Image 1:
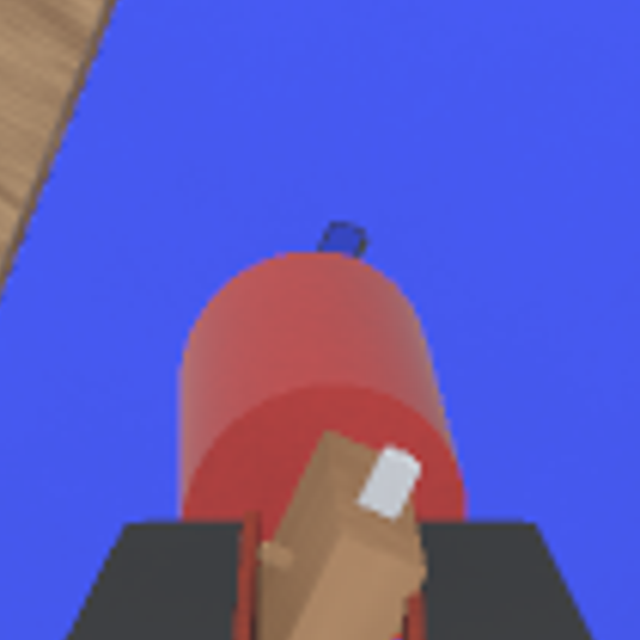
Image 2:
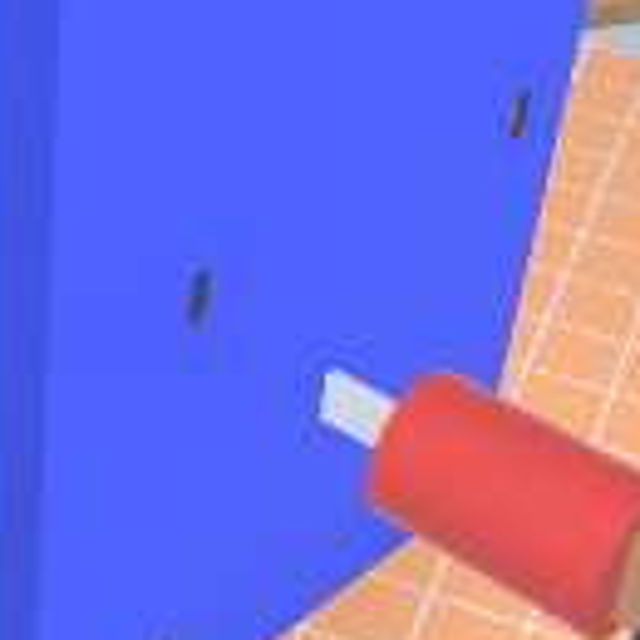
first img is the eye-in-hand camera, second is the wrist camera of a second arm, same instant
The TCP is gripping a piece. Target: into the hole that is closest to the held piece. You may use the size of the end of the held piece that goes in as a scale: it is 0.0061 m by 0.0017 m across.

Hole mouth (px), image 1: (332, 270)
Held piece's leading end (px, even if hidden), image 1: (297, 324)
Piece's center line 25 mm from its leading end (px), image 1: (314, 452)
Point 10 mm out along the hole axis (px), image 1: (333, 313)
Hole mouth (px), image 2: (198, 299)
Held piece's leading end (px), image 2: (328, 393)
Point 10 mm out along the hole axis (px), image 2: (263, 341)
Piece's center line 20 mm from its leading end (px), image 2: (485, 482)
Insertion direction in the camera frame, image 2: [-0.70, -0.47, 0.54]
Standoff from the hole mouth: 22.1 mm
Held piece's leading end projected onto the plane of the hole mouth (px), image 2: (178, 296)
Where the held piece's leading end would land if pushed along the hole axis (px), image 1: (300, 226)
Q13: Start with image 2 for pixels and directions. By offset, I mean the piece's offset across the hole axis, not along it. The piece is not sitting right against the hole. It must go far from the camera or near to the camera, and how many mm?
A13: Far from the camera, by 4.0 mm.
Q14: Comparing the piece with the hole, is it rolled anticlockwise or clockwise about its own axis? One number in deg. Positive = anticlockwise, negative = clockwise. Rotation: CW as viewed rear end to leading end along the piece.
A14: -2
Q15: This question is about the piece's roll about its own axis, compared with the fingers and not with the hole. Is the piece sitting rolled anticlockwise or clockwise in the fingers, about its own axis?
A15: Clockwise
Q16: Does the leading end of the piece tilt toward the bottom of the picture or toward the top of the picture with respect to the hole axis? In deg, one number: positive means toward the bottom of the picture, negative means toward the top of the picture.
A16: 3
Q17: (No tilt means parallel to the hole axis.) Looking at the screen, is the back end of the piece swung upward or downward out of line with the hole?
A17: upward
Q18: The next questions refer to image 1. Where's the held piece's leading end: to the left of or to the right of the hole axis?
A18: Left
